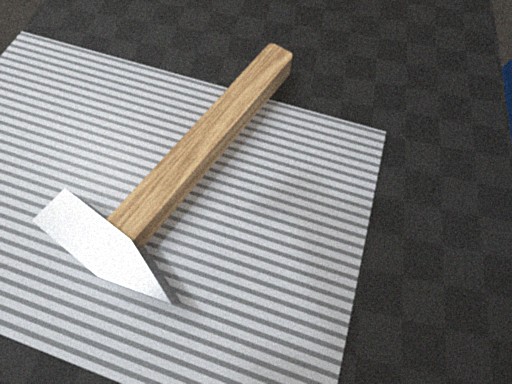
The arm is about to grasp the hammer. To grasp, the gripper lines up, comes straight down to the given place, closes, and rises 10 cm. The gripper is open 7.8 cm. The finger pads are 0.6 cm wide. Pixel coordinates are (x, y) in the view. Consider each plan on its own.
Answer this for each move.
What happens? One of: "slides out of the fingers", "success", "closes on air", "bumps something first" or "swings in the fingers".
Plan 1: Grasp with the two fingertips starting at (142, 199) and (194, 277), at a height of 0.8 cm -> bumps something first
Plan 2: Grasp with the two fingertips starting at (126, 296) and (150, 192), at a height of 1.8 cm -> bumps something first
